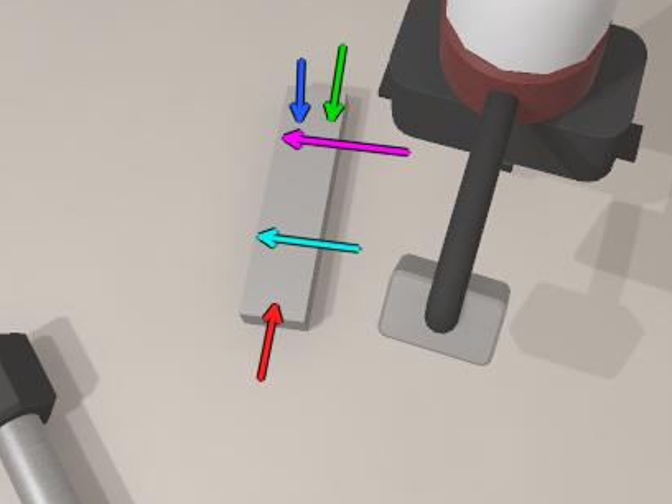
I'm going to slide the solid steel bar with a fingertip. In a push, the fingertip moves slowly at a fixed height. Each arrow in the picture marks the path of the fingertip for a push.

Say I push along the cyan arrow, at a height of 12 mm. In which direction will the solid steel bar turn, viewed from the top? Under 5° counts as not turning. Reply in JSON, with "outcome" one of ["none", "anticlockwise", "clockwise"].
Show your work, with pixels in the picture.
The push goes from [357, 248] to [260, 236].
In the picture, it goes mostly left.
The center of mass is at [297, 203].
The push's line passes below the center of mass.
Pushing left, below the center of mass, turns it clockwise.
Answer: {"outcome": "clockwise"}
